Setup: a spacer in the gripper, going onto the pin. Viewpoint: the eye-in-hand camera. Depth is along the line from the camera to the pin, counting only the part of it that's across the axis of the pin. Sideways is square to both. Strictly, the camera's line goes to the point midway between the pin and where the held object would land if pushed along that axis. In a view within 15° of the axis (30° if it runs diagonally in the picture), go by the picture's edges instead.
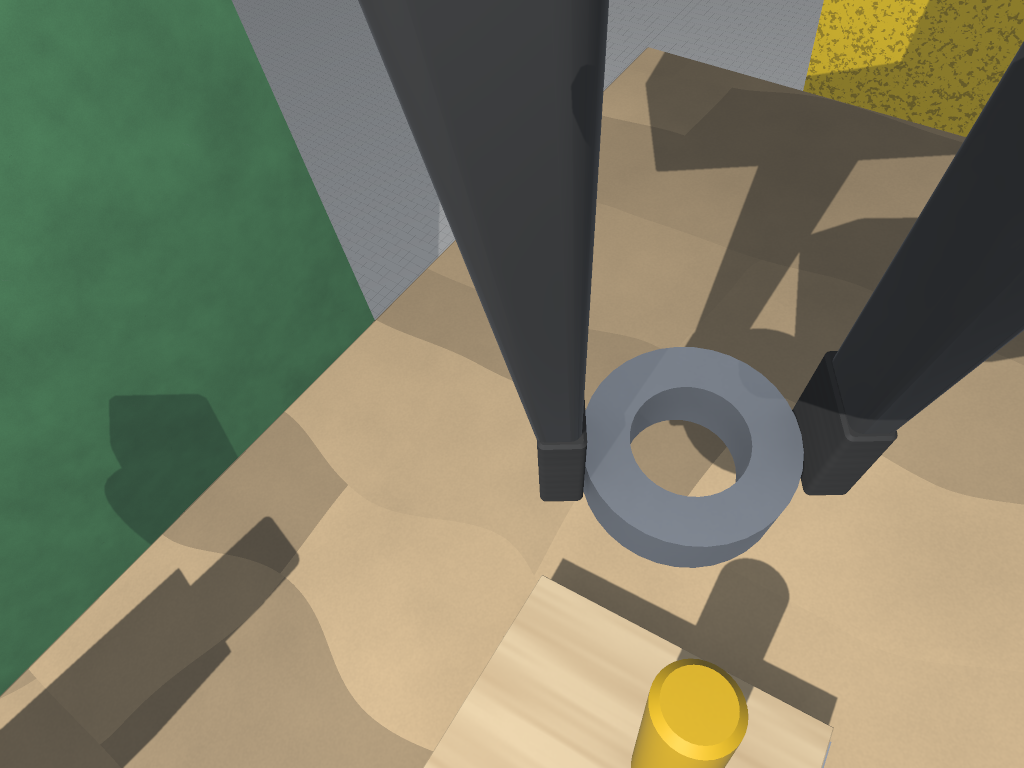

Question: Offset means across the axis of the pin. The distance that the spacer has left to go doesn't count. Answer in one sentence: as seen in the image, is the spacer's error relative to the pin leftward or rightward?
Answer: Its error is leftward.
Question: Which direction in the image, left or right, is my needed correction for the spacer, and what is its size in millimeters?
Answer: Right, 13.8 mm
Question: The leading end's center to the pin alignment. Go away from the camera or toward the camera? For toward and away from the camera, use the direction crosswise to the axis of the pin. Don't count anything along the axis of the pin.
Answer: Toward
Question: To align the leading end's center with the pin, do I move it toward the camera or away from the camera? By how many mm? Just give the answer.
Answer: 31.5 mm toward
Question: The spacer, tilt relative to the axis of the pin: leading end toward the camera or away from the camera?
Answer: Away
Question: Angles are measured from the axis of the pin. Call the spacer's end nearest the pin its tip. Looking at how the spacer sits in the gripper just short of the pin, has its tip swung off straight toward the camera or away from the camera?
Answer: Its tip has swung 12.2° away from the camera.
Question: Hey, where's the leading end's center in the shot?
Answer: x=679, y=469
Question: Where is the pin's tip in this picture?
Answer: x=699, y=703
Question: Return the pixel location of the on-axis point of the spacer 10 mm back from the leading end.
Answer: x=688, y=446
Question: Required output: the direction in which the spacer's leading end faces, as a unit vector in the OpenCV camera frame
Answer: [0.07, 0.47, 0.88]
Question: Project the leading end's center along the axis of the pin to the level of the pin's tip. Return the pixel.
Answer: x=668, y=521
